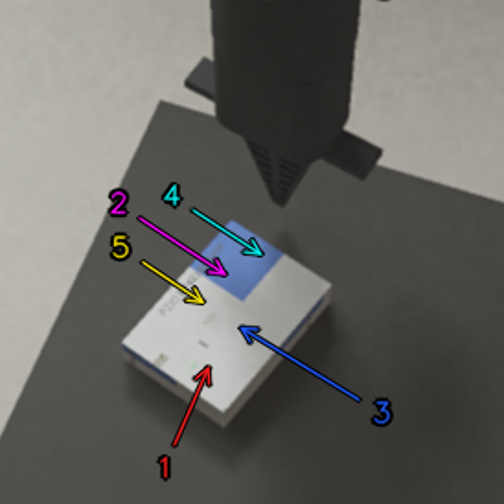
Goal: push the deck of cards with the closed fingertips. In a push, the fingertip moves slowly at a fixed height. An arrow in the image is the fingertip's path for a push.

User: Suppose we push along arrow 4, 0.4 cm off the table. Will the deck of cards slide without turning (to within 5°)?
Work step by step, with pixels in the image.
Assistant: The push goes from (192, 210) to (260, 253).
In the image, it goes mostly right.
The center of mass is at (227, 321). Projected to the push's height, it's at (228, 325).
The push's line passes above the center of mass.
Pushing right, above the center of mass, turns it clockwise.
Answer: No.
